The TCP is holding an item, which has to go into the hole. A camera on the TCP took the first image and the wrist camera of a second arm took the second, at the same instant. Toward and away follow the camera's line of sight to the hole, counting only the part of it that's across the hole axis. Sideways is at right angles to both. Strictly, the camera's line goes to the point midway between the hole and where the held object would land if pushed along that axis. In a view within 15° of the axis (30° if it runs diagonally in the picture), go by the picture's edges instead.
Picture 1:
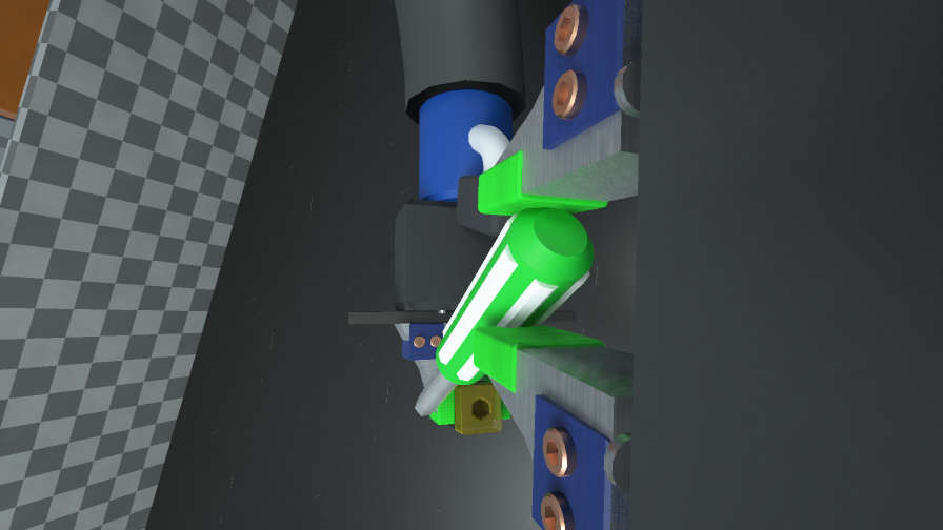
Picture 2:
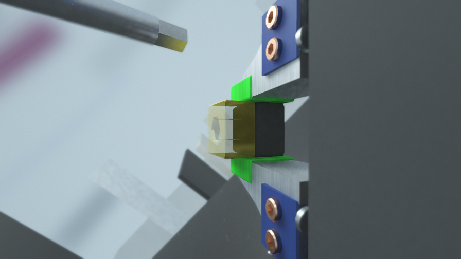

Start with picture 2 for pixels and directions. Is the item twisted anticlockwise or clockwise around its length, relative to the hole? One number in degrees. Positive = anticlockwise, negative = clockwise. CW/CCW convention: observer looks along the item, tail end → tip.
-24
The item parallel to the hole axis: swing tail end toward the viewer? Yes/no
no
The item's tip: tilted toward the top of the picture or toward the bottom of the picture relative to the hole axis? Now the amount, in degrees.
4° down
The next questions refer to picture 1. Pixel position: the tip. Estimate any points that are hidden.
(424, 406)
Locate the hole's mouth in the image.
(481, 408)
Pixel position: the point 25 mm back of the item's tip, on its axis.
(437, 389)
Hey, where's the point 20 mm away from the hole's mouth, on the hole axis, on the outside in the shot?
(497, 414)
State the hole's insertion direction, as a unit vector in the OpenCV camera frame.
[-0.32, 0.19, 0.93]
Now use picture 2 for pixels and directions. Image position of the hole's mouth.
(215, 129)
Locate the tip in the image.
(182, 41)
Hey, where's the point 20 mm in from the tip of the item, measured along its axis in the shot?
(117, 19)
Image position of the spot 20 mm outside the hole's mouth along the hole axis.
(160, 129)
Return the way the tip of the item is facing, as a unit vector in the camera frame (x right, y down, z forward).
[0.74, 0.01, 0.67]
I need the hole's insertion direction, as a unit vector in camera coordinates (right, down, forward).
[0.93, 0.00, 0.37]
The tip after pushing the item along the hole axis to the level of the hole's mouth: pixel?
(219, 46)
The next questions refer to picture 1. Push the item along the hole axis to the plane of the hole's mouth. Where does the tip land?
(418, 402)
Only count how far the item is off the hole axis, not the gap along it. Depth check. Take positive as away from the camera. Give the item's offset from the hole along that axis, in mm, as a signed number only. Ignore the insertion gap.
-28.9
